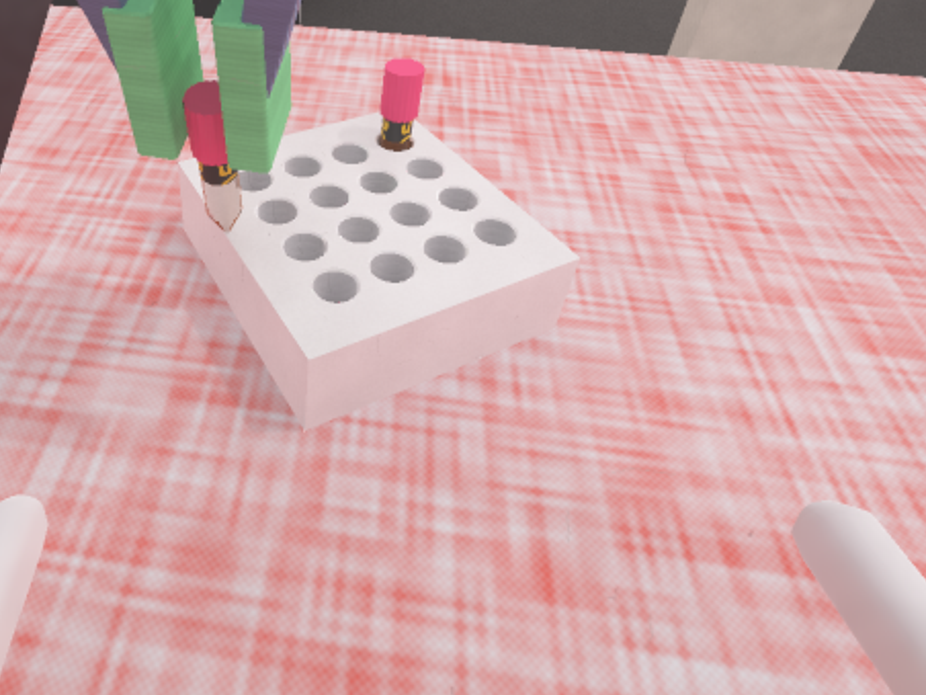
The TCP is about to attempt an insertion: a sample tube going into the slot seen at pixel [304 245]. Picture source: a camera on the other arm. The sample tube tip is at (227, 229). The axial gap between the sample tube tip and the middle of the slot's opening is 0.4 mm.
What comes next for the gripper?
Swing the sample tube's top 3° right and 11° to the far side, pivoting on its tip. Move the sample tube 20 mm right and 6 mm to the near side. Then push it straight in.

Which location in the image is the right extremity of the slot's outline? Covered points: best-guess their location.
(325, 245)

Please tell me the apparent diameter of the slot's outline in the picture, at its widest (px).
43 px

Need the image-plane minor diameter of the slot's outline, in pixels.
28 px

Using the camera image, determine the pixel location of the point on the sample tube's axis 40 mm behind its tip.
(211, 112)

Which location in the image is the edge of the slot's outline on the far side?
(303, 231)

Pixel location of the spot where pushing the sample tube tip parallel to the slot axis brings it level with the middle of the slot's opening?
(227, 230)

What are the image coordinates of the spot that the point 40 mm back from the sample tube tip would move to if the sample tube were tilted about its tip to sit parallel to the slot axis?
(221, 91)
